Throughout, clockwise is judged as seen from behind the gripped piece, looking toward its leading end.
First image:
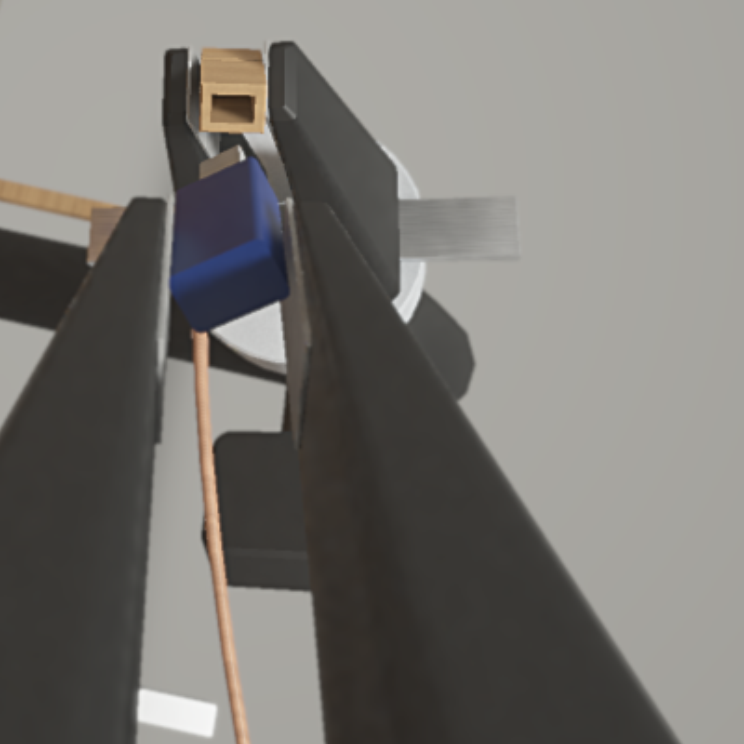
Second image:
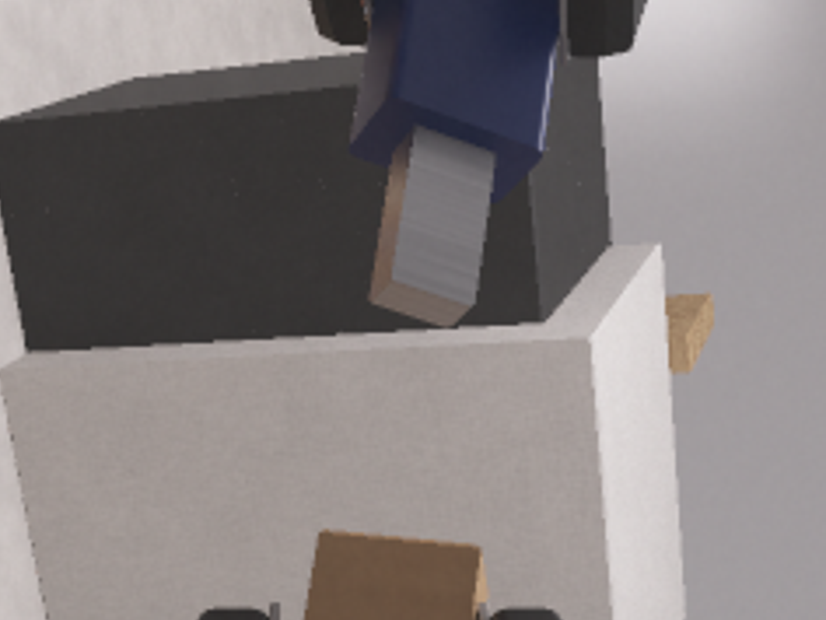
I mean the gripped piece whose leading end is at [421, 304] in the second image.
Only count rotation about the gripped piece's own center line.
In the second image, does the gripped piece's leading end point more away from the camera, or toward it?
Toward

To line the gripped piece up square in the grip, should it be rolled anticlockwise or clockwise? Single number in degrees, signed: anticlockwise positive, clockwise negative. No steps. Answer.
-28.8

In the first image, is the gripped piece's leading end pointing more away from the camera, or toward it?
Away
